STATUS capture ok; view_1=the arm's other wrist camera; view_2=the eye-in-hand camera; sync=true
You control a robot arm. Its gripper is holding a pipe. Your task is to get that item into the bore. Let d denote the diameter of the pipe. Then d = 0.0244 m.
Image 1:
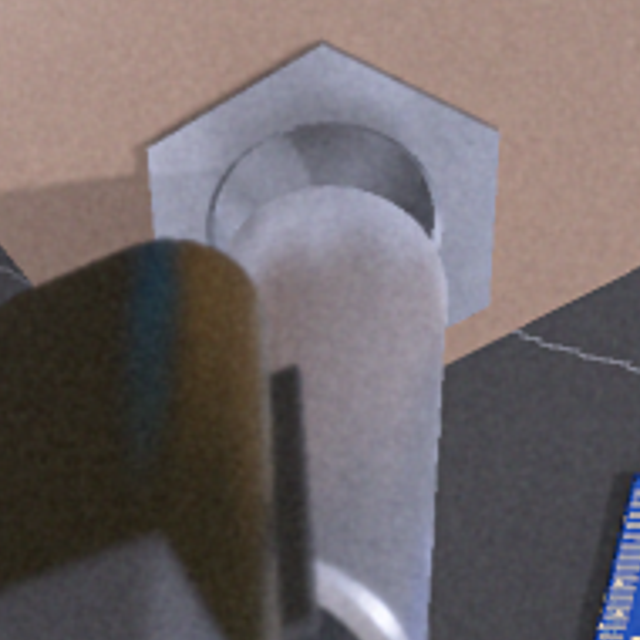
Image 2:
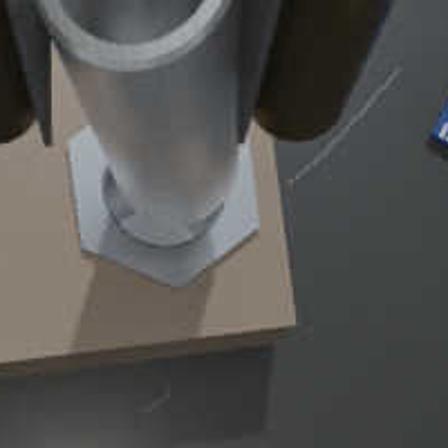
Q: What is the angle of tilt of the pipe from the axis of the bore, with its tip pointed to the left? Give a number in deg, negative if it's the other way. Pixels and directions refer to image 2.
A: -9
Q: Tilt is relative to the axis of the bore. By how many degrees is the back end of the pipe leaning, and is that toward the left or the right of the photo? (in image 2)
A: 9°, toward the left.
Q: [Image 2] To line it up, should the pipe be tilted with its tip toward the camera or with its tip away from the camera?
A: Tilt it 7° with its tip toward the camera.
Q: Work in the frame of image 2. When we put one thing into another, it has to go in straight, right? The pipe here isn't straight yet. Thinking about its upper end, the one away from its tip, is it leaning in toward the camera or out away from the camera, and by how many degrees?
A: In toward the camera, 7 degrees.
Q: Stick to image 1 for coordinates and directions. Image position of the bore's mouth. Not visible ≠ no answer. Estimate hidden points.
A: (324, 230)
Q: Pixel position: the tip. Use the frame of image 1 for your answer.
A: (331, 295)
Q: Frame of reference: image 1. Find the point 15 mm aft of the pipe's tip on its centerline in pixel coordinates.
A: (317, 356)
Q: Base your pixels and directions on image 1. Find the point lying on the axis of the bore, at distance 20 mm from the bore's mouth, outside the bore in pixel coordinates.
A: (335, 328)
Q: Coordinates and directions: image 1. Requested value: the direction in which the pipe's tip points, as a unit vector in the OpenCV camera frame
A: [0.14, -0.48, 0.87]
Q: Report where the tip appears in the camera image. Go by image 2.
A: (176, 162)
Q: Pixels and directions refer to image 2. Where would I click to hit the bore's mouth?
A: (164, 184)
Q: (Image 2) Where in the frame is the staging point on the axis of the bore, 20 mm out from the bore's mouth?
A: (175, 141)
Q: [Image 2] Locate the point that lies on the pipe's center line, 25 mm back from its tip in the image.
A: (165, 110)
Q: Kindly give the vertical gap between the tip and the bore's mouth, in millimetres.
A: 12.0 mm
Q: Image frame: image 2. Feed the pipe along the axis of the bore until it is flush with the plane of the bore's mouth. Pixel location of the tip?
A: (169, 186)
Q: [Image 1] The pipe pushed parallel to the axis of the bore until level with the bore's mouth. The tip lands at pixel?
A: (324, 238)
